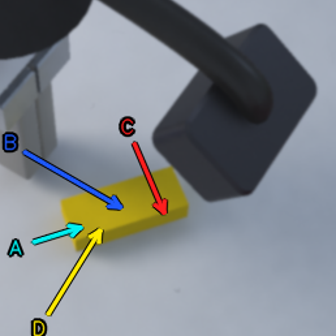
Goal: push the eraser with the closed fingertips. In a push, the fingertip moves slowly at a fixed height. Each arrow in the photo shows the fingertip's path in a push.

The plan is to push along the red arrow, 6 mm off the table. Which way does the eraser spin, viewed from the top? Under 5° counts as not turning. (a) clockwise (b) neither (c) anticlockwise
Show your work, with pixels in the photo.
The push goes from (134, 143) to (163, 212).
In the photo, it goes mostly down.
The center of mass is at (124, 208).
The push's line passes right of the center of mass.
Pushing down, right of the center of mass, turns it clockwise.
Answer: a
